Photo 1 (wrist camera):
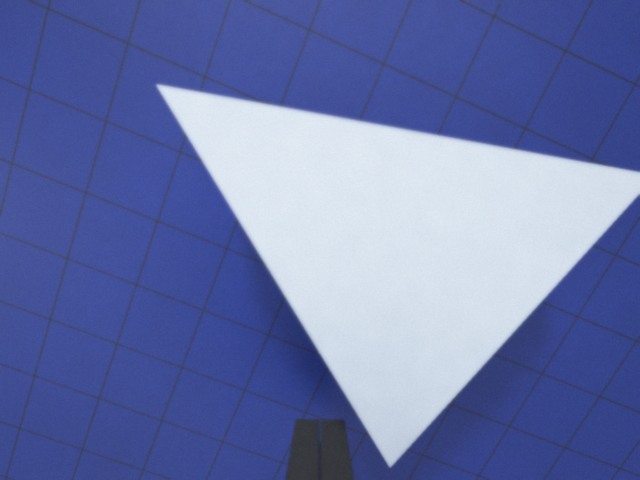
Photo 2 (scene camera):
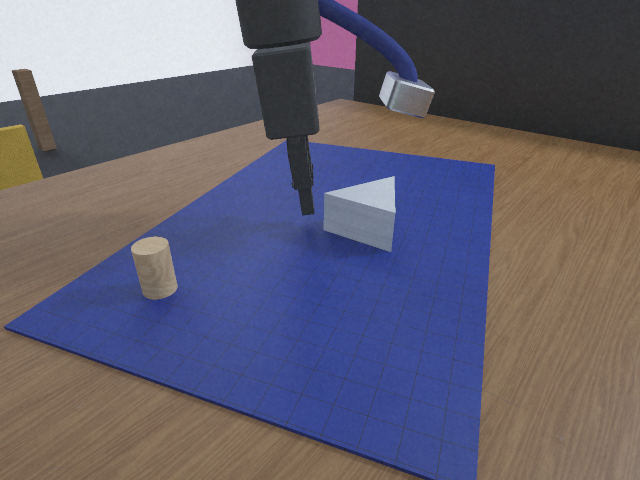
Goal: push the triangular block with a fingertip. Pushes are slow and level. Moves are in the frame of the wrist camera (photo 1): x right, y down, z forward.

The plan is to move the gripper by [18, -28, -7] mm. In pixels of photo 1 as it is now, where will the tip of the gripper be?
[391, 336]

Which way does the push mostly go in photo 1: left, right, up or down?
up

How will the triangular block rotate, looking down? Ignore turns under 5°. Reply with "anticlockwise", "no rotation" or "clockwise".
anticlockwise
